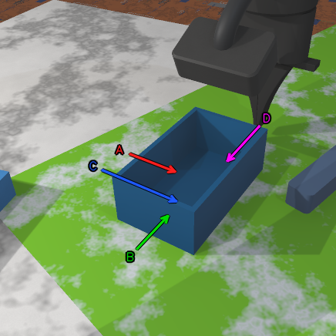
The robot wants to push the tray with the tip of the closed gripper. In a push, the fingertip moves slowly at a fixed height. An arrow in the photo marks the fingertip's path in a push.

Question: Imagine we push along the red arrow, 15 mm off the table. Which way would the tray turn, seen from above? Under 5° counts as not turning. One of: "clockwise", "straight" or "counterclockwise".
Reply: straight
